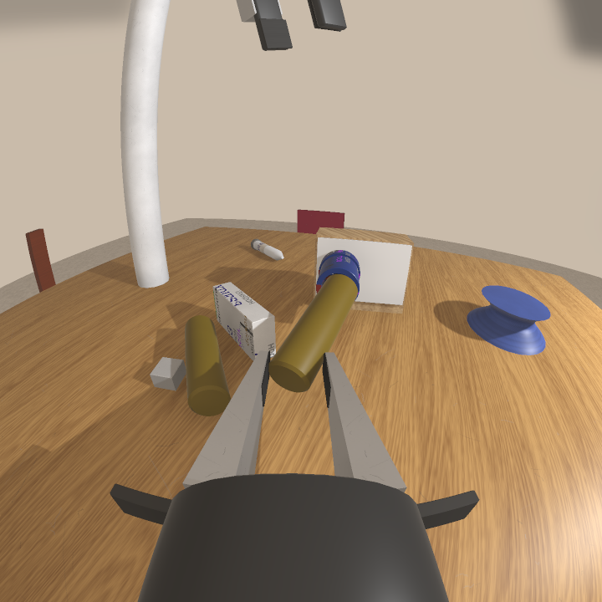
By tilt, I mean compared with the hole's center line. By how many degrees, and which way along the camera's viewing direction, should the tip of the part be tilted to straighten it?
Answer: 14° away from the camera

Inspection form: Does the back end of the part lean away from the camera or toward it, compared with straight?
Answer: The back end leans 14° away from the camera.

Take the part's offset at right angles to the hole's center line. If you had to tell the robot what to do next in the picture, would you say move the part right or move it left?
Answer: I'd say move it left.

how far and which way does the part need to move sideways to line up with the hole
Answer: 4 mm left

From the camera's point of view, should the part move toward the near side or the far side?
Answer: Toward the far side.

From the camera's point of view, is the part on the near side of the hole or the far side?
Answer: The near side.

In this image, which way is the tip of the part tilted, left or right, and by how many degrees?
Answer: Right, 16 degrees

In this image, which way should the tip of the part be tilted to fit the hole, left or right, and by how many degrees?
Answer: Left, 16 degrees

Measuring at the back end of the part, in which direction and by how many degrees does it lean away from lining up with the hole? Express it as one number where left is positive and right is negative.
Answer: +16°
